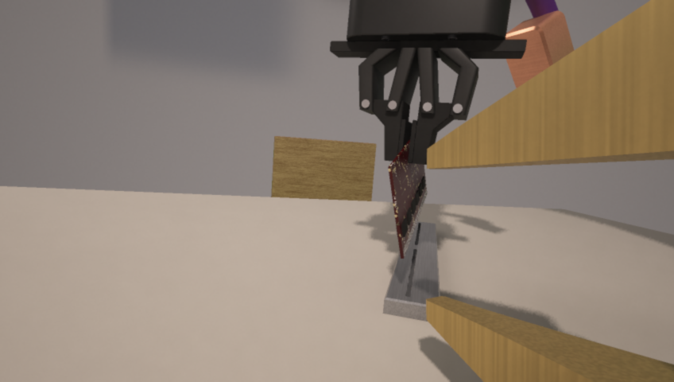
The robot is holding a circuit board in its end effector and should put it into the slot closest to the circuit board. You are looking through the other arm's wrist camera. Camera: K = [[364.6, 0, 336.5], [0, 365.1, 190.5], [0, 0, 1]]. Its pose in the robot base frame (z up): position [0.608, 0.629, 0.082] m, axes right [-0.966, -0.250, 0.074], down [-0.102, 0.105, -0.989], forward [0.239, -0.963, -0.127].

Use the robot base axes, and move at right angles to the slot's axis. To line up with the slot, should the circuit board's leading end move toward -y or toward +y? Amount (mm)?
7 mm -y

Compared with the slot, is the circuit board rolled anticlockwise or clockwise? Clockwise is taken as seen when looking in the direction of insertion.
Clockwise

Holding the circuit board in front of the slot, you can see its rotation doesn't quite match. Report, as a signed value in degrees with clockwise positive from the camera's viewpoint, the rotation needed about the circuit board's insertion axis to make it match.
-6 degrees

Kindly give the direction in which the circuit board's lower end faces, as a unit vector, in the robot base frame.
[-0.19, -0.23, -0.95]

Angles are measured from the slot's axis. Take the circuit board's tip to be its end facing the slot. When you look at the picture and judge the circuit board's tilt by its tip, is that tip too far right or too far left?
The tip is too far right.

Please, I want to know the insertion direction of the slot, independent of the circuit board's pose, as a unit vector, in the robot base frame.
[0.00, 0.00, -1.00]

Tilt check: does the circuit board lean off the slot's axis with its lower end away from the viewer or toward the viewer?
Away

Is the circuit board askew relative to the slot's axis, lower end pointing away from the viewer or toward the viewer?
Away

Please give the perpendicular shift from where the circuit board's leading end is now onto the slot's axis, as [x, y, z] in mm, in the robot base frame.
[-0.4, -7.2, 0.0]

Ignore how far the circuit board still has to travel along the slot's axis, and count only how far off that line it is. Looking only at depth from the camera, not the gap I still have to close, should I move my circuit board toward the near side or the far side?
Toward the far side.

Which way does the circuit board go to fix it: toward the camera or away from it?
Away from the camera, 7 mm.

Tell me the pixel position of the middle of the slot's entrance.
(412,268)

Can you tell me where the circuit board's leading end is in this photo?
(416,220)

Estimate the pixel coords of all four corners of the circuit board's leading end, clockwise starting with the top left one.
(424,195), (426,195), (404,256), (401,256)

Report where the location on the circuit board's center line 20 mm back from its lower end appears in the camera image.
(412,189)

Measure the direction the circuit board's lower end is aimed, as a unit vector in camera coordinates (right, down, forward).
[0.17, 0.94, 0.29]

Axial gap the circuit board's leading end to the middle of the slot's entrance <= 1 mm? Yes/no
No

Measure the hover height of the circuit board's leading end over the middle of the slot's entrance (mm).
32

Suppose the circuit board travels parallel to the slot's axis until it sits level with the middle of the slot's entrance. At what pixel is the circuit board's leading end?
(411,271)

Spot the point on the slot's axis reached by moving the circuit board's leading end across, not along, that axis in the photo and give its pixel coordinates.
(417,218)

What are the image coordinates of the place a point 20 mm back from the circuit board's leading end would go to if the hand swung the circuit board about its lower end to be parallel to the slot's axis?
(419,187)
